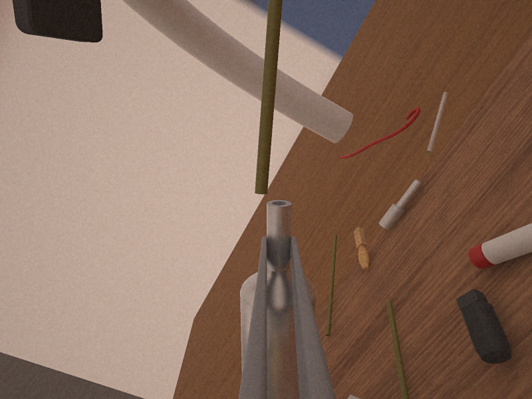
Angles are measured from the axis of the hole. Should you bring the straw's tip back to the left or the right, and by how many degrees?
The right, 4°
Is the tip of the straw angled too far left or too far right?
Too far left
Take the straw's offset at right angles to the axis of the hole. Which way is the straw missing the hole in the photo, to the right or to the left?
It's missing it to the left.
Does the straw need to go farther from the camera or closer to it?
Farther from the camera, by 7 mm.
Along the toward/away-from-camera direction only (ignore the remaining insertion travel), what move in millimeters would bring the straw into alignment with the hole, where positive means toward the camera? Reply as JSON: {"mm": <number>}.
{"mm": -7}
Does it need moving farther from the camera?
Yes.
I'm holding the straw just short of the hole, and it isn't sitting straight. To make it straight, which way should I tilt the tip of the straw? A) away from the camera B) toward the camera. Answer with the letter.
A
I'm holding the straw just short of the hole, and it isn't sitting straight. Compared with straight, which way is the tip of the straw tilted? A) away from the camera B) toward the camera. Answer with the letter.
B
